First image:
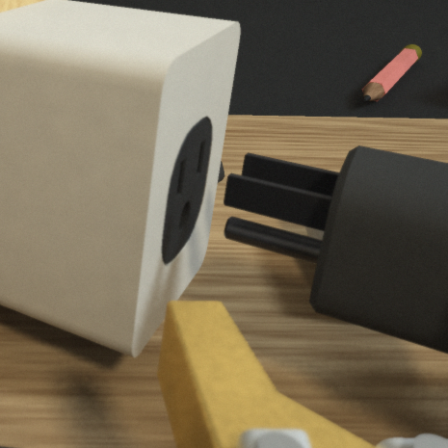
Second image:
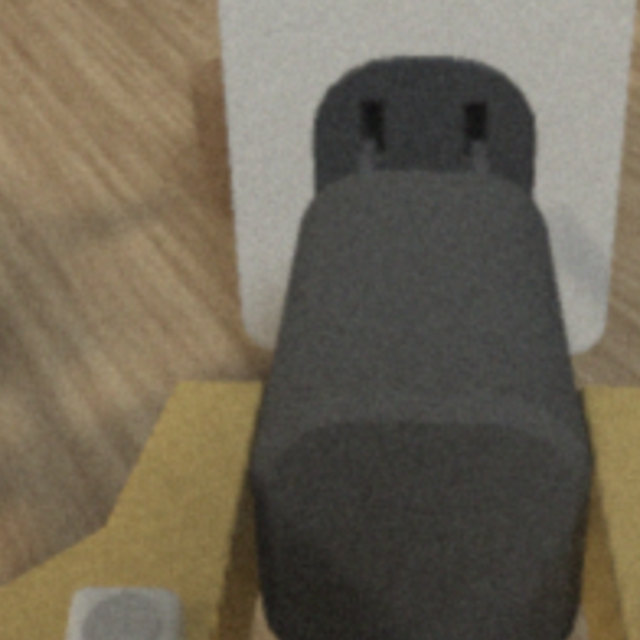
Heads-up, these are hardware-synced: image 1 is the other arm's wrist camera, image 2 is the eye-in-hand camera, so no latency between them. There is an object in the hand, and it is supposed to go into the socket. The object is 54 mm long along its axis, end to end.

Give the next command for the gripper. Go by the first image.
It's lined up and straight, so guide it straight in.
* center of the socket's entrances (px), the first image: (188, 190)
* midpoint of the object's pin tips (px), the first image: (230, 200)
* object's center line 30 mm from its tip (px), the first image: (399, 244)
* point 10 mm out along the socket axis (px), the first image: (237, 203)
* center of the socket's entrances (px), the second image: (424, 168)
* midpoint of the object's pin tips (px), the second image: (423, 201)
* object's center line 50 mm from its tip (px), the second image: (420, 517)
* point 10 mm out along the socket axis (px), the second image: (423, 208)
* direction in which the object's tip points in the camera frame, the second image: [0.02, -0.44, 0.90]
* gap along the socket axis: 0.009 m
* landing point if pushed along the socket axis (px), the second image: (423, 166)
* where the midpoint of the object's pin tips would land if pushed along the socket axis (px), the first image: (188, 190)
